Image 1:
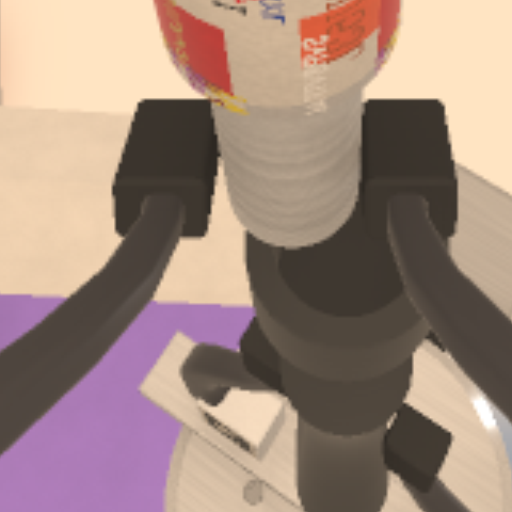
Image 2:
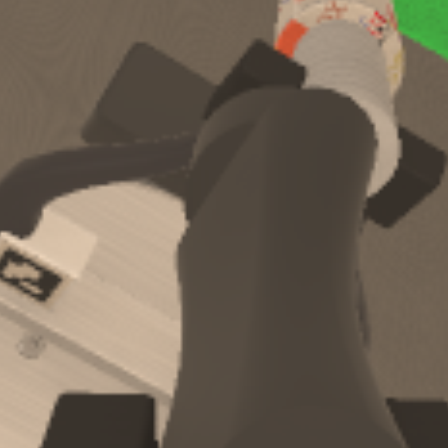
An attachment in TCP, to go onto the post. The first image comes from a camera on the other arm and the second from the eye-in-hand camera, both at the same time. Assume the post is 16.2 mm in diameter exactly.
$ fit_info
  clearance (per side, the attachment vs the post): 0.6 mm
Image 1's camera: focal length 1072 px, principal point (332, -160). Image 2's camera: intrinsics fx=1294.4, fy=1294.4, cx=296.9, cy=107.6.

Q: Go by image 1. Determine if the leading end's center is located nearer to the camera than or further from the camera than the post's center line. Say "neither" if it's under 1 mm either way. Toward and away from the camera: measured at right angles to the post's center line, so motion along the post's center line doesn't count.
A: Nearer

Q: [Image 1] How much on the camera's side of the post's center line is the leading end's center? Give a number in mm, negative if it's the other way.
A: 7

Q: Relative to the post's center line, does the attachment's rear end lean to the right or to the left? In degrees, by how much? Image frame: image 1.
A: 0°

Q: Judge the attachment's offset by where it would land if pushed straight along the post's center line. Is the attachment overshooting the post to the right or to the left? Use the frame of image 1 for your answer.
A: right

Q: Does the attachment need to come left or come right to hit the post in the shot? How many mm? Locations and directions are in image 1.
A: Left, 6 mm
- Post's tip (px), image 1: (293, 181)
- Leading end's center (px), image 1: (346, 239)
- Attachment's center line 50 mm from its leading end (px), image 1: (343, 357)
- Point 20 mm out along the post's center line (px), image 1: (297, 240)
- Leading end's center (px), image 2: (277, 166)
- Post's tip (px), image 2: (343, 149)
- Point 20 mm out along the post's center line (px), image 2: (346, 206)
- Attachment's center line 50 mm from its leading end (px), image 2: (264, 342)
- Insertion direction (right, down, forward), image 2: [0.01, -0.33, 0.94]
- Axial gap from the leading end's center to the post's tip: 0 mm
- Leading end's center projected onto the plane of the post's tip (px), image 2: (277, 165)
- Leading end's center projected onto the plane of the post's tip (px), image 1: (346, 239)
